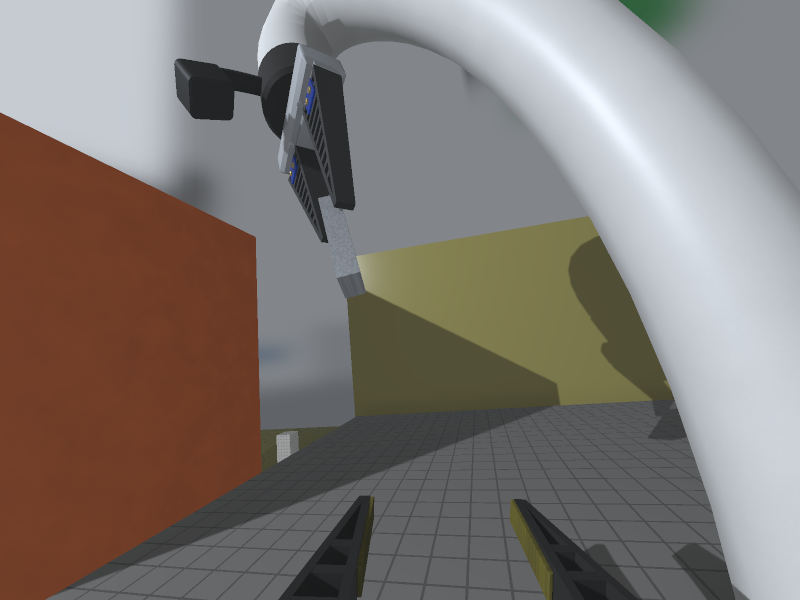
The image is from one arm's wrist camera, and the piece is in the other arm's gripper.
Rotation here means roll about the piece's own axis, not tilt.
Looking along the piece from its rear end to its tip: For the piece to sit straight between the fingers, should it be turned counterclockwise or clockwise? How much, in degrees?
Counterclockwise, 30°

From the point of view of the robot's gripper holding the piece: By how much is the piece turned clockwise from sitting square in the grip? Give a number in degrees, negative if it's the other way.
30
